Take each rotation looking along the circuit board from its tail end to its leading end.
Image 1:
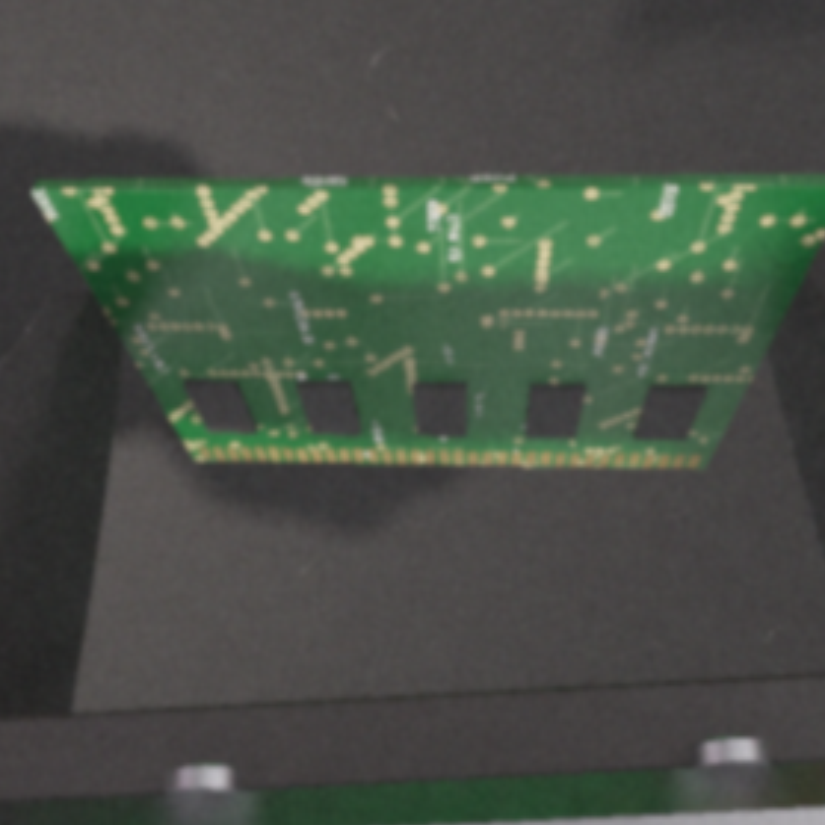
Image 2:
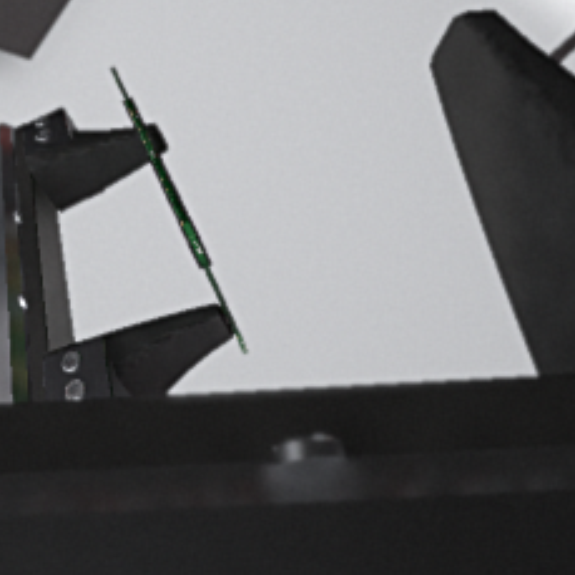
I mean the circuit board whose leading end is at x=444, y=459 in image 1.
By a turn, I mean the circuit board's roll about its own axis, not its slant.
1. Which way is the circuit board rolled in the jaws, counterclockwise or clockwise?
clockwise
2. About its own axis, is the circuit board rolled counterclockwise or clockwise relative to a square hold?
clockwise
